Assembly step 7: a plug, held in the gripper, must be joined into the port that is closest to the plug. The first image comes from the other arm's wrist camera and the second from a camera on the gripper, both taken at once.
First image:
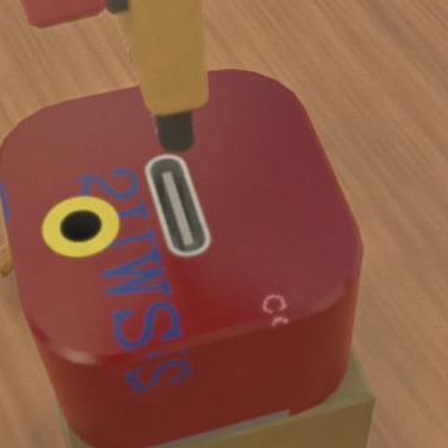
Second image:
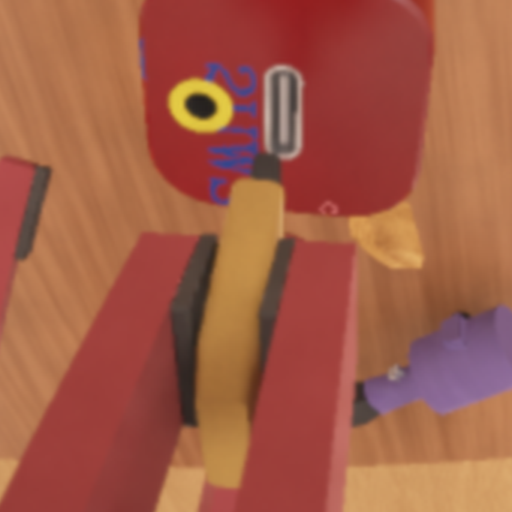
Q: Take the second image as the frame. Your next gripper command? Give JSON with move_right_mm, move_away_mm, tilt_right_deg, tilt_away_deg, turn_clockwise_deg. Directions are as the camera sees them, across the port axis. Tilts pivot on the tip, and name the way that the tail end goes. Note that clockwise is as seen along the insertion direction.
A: {"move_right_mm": 0.0, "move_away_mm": -0.2, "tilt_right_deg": 0, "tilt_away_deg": 0, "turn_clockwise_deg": 0}

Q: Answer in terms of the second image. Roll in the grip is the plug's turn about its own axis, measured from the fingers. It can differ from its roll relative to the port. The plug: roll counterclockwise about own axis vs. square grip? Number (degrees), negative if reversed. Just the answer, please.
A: -3
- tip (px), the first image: [164, 104]
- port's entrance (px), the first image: [177, 203]
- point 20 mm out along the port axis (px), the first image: [163, 99]
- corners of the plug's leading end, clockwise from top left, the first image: [133, 62], [164, 56], [197, 149], [164, 156]
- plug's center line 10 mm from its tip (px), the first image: [156, 41]
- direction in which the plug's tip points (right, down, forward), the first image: [-0.01, 0.55, 0.83]
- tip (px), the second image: [267, 194]
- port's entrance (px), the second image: [283, 113]
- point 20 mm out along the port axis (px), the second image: [267, 196]
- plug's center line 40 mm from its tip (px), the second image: [230, 416]
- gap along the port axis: 19.4 mm
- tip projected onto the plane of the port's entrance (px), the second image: [283, 114]
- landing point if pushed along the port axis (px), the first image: [177, 204]
